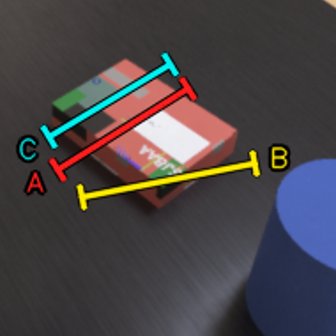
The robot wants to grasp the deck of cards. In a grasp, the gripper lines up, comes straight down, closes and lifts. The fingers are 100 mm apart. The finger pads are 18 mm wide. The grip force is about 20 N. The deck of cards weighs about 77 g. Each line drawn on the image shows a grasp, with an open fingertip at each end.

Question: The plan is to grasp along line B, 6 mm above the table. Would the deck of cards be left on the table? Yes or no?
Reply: Yes
